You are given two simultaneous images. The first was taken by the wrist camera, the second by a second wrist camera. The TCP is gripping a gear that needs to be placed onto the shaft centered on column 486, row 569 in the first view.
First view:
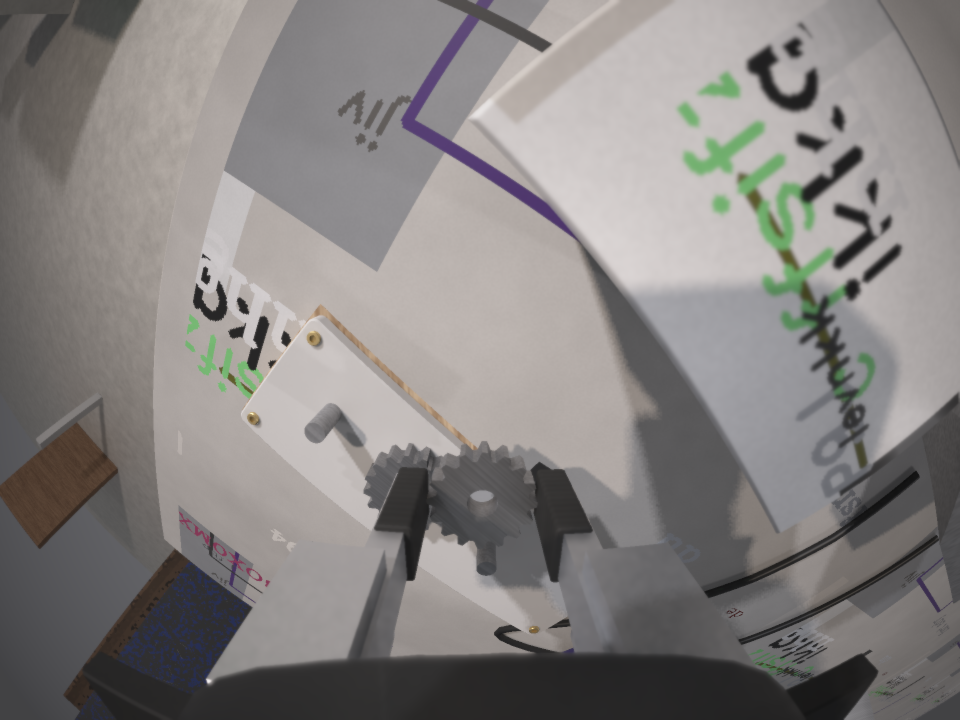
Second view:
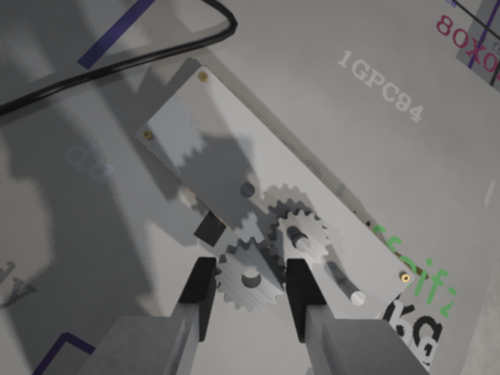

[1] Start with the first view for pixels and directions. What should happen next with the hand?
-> Tilt the gear's tail end 7° away from the camera, pivoting on its leading end. Move the gear 1.6 mm right and 37.2 mm away from the camera. Then push it straight on.

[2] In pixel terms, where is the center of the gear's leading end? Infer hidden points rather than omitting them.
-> (482, 489)

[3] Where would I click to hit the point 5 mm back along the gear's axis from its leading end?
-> (482, 497)

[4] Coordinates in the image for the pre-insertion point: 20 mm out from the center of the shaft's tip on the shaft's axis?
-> (486, 610)

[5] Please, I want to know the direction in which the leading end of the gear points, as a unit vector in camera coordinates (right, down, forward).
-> [0.00, -0.15, 0.99]

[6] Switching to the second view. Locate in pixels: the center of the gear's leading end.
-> (251, 269)

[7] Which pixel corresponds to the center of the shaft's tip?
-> (247, 190)

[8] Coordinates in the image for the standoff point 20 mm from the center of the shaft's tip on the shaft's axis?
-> (248, 192)

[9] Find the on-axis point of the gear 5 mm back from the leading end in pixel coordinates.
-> (251, 274)

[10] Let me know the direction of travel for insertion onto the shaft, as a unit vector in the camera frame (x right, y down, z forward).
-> [-0.02, -0.04, 1.00]

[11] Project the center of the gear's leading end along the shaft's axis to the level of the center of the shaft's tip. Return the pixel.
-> (250, 266)

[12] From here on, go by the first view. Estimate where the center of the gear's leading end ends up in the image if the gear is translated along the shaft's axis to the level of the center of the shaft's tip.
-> (482, 484)
